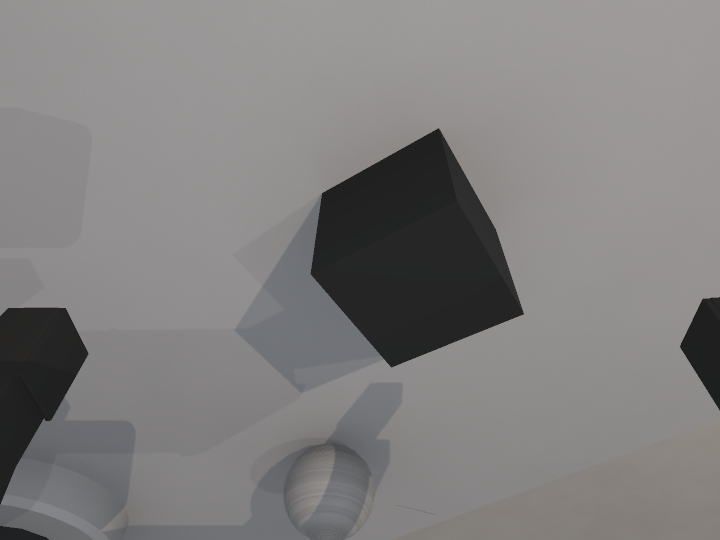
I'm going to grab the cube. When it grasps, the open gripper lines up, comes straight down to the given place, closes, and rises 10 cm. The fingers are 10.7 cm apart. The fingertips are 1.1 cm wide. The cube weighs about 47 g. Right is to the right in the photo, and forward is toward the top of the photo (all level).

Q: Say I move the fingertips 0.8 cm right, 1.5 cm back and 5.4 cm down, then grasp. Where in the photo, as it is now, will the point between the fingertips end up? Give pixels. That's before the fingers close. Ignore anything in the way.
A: (402, 228)

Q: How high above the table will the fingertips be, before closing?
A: 1.3 cm

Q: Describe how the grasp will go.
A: It's held firmly, and lifts cleanly.
